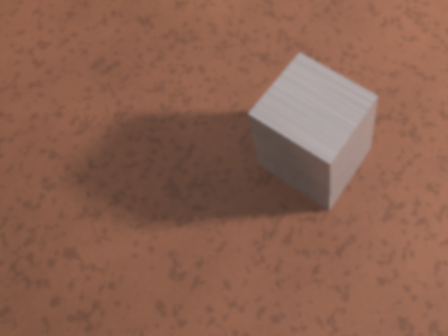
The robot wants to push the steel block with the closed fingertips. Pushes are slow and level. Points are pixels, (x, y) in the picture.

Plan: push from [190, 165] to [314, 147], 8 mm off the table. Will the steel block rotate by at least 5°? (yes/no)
no
